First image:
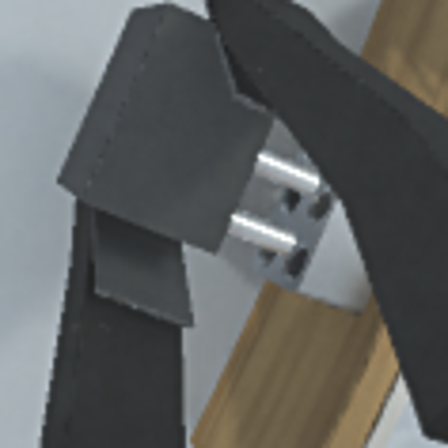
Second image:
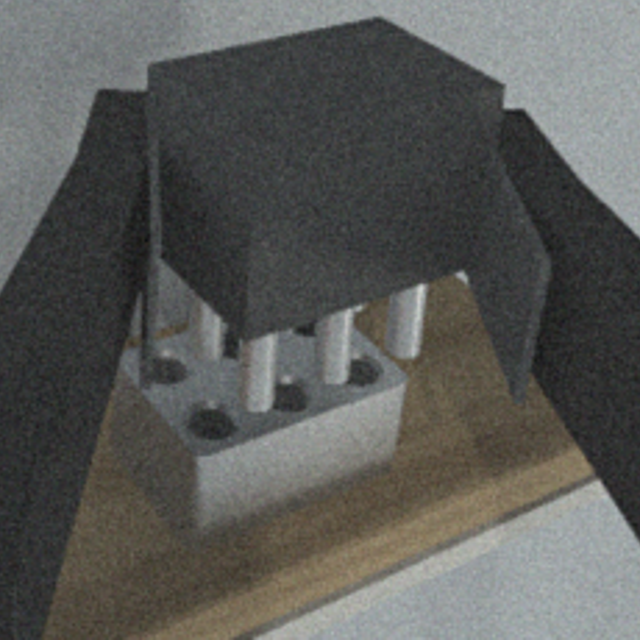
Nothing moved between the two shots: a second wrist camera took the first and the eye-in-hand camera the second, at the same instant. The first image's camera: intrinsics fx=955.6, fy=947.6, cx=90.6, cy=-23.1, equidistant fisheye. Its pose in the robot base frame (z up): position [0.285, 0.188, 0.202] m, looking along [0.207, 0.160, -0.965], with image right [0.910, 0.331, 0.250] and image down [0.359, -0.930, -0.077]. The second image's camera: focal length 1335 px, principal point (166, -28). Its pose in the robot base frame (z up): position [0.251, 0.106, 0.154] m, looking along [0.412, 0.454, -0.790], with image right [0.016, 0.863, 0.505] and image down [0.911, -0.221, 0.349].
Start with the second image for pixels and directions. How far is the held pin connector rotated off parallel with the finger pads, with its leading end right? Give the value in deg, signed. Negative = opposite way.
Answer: 2
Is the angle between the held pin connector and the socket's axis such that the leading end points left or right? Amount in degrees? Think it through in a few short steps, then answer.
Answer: Leading end at (304, 348)
30 mm back along its center line: (319, 151)
If it were straight, that would be at (328, 154)
The difference has a component of 9.1 px left
At about 7.91 px/mm, that's 9.1 / 7.91 = 1.2 mm
Its tail end leans asin(1.2 / 30) = 2° that way, so its leading end points right
Final answer: Right, 2°
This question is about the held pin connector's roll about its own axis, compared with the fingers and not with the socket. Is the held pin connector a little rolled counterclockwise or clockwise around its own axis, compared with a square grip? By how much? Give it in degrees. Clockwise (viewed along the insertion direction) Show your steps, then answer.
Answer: Across its leading end, its midline runs from (219, 377) to (384, 321)
Square in the fingers, that would run from (204, 347) to (404, 349)
So it's rolled about 29° counterclockwise
Final answer: Counterclockwise, 29°
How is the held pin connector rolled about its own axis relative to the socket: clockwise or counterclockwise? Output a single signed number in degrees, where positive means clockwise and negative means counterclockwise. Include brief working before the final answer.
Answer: Across its leading end, its midline runs from (219, 377) to (384, 321)
Matched to the socket, that would run from (219, 378) to (383, 320)
So it's rolled about 1° clockwise
Final answer: 1
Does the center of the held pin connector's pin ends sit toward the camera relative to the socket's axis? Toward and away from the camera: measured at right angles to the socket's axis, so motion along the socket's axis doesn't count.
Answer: Yes
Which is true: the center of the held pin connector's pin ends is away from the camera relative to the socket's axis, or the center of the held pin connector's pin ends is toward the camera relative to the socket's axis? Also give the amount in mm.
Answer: Toward, 2.3 mm
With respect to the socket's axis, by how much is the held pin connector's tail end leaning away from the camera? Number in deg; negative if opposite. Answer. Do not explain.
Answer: 1
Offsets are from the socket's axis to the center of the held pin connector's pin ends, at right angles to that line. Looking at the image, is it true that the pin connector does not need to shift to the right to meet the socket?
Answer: Yes
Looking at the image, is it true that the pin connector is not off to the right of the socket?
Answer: No
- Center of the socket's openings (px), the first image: (305, 200)
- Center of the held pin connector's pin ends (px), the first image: (299, 180)
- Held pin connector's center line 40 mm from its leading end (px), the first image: (113, 99)
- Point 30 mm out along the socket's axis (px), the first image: (177, 143)
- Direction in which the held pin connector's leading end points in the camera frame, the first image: [0.89, 0.42, 0.16]
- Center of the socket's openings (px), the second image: (261, 367)
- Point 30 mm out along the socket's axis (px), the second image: (281, 180)
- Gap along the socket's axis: 6.0 mm
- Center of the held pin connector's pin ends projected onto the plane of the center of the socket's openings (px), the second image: (300, 384)
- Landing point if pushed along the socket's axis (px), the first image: (323, 191)
